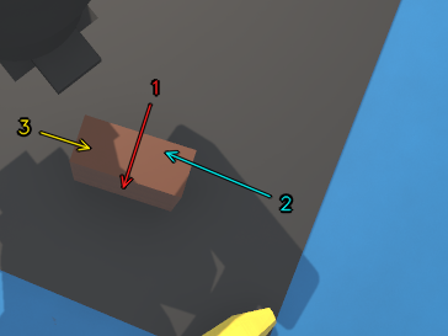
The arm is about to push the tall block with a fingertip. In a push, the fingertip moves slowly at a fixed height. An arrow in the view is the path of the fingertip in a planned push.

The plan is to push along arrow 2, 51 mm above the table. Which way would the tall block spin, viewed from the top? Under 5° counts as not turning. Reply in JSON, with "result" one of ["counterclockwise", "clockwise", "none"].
{"result": "counterclockwise"}
